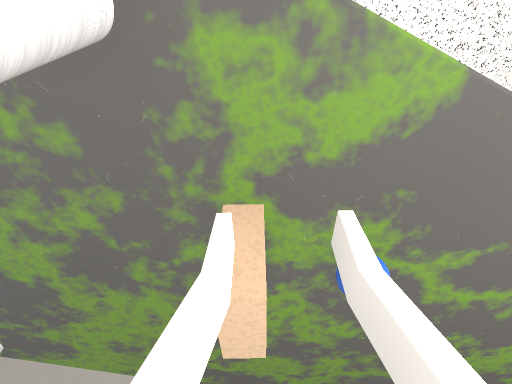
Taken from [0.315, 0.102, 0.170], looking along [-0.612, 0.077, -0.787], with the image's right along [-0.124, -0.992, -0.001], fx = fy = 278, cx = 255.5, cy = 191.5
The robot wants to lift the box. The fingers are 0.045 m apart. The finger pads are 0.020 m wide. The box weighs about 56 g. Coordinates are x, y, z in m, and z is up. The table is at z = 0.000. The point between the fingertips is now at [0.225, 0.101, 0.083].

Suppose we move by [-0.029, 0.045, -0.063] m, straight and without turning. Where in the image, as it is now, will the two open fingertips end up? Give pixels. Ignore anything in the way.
[182, 198] and [247, 197]

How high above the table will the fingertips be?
0.020 m

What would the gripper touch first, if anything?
Nothing

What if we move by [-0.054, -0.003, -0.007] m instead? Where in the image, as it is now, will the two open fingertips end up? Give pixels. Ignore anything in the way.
[254, 284] and [331, 283]

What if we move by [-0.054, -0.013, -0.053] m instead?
[269, 227] and [332, 226]
